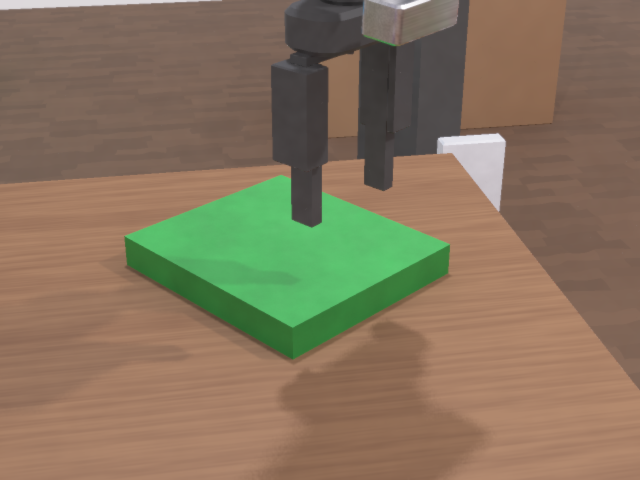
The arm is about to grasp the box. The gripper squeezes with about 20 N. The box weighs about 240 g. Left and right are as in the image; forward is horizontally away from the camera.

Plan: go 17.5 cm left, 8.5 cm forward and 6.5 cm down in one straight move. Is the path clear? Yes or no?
Yes
